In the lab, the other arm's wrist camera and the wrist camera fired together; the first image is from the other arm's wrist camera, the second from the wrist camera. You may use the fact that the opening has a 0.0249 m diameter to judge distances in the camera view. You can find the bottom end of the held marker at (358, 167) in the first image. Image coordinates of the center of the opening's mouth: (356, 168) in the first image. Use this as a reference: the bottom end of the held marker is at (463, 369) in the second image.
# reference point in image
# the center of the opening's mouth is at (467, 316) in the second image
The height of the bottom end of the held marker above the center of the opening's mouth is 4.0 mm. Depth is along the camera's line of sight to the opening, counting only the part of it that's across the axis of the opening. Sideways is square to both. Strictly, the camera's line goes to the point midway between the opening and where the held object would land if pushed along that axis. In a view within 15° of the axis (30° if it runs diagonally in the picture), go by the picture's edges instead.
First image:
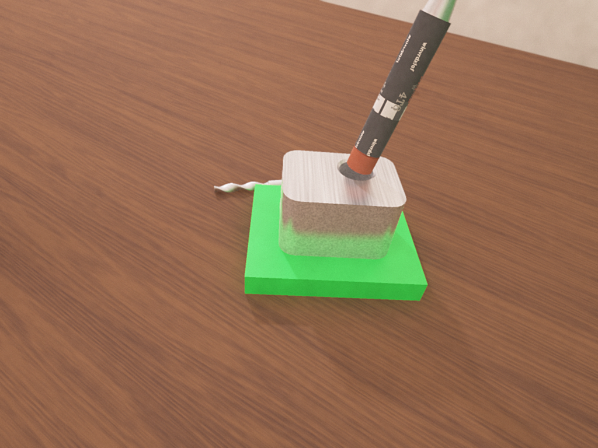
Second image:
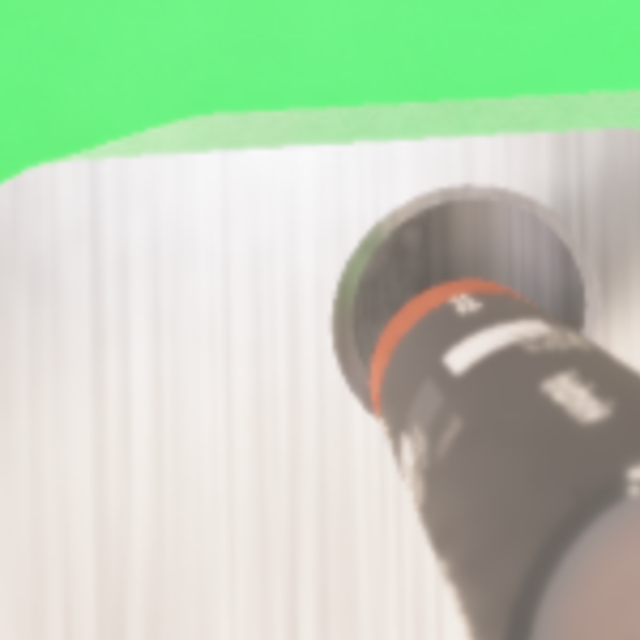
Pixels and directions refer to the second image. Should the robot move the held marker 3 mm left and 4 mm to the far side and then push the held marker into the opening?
No. That move goes the wrong way. Tilt the held marker's rear end 9.5 deg left and 12.5 deg to the far side, pivoting on its leading end. Move the held marker 3 mm left and 4 mm to the near side. Then slide it straight in.
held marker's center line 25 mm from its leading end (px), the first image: (375, 135)
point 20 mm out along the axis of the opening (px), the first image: (362, 144)
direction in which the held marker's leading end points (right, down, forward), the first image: [-0.34, 0.76, 0.56]
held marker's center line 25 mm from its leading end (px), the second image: (494, 407)
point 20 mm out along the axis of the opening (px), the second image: (437, 363)
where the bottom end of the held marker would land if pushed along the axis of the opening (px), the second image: (468, 360)
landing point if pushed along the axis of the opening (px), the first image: (357, 172)
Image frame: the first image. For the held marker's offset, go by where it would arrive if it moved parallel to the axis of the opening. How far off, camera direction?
5 mm too close to the camera.
